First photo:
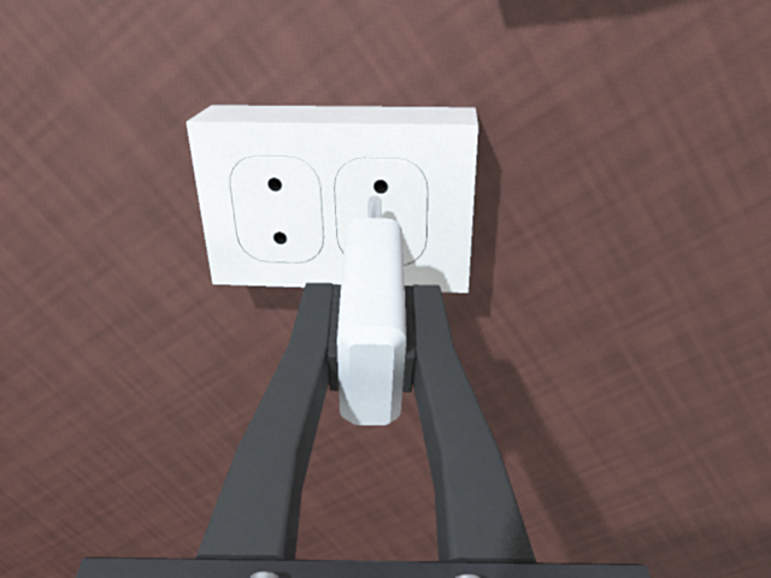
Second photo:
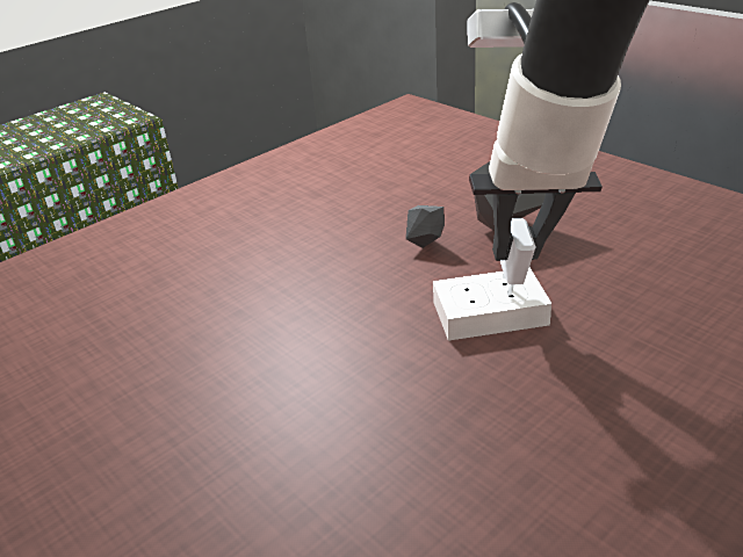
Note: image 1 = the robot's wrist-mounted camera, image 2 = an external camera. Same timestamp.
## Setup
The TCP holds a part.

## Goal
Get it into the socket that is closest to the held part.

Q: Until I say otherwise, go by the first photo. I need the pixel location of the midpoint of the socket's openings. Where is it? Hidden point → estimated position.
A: (381, 214)
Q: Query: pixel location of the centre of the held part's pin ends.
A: (374, 224)
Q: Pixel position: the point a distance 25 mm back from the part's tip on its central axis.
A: (373, 276)
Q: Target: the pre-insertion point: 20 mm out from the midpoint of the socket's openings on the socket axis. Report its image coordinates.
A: (374, 239)
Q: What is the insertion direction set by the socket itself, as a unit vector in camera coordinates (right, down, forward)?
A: [0.09, -0.48, 0.87]
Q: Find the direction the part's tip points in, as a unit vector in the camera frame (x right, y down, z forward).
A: [0.00, -0.68, 0.73]
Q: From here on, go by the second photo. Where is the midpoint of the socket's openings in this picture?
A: (508, 290)
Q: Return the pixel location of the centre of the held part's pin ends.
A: (506, 285)
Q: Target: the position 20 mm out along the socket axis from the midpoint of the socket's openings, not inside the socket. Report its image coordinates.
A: (508, 271)
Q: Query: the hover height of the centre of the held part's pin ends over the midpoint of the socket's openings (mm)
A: 6
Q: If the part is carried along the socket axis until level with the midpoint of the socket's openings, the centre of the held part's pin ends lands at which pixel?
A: (506, 291)
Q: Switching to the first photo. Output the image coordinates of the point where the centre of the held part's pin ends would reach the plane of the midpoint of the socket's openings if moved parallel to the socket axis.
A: (376, 217)
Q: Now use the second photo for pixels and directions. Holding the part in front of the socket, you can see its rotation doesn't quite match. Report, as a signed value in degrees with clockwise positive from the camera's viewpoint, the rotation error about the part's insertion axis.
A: +3.0 degrees
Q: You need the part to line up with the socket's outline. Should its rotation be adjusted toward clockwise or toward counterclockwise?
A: It should be adjusted toward counterclockwise.
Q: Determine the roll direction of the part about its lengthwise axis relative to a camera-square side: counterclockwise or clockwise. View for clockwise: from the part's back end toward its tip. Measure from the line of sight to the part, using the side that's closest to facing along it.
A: Counterclockwise
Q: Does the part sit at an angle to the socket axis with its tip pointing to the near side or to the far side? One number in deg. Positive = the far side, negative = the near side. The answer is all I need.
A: 12.0
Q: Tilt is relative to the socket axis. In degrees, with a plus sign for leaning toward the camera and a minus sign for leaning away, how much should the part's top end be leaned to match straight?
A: -12.0°
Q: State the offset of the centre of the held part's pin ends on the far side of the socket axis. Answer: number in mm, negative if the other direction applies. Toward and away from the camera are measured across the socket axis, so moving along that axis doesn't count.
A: -2
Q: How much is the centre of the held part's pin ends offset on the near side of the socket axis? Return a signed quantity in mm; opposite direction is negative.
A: 2
